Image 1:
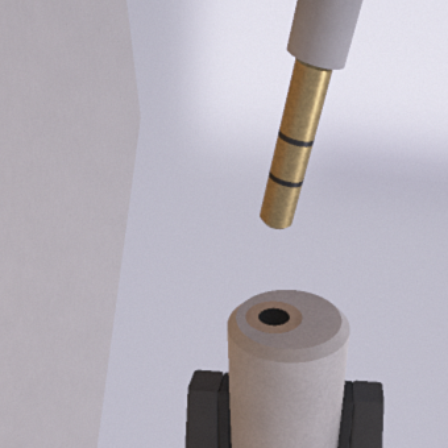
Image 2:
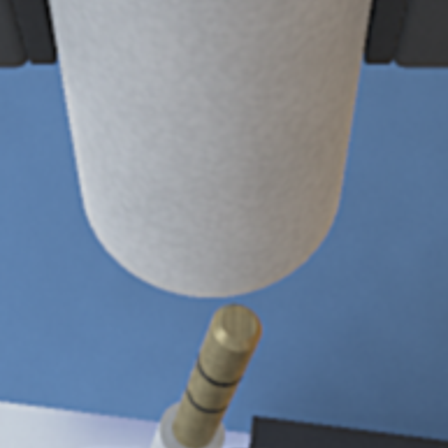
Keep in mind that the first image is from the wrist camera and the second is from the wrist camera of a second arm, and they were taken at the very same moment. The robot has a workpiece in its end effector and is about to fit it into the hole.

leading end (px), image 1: (274, 223)
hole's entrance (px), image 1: (274, 316)
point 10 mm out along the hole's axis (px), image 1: (274, 275)
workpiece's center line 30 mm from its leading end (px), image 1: (315, 57)
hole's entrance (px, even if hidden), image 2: (242, 191)
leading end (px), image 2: (238, 323)
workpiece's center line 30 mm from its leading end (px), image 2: (192, 432)
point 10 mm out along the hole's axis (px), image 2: (240, 249)
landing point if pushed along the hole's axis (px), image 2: (243, 205)
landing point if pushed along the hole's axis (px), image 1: (273, 321)
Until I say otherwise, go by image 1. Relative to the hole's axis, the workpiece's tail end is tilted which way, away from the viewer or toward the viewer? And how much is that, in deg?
toward, 1 deg
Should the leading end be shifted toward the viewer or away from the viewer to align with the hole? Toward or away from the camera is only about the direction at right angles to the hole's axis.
away
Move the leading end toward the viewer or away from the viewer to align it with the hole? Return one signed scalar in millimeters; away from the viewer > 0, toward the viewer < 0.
+1.6
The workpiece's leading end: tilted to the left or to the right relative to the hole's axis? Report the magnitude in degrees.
left, 12 deg
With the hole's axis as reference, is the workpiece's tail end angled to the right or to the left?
right
